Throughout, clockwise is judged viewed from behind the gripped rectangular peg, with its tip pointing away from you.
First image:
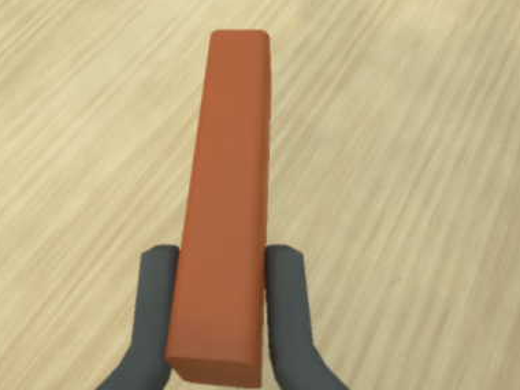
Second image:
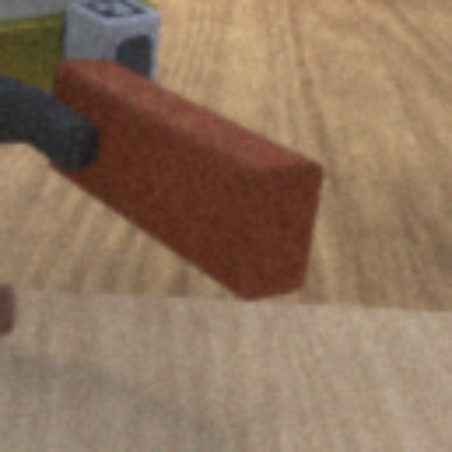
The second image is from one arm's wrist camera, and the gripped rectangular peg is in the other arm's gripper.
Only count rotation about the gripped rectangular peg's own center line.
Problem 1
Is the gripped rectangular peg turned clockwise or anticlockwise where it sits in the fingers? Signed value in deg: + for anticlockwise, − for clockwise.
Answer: 5

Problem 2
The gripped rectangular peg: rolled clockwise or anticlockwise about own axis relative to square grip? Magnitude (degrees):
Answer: Anticlockwise, 5°

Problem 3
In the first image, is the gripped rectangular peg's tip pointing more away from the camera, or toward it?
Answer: Away
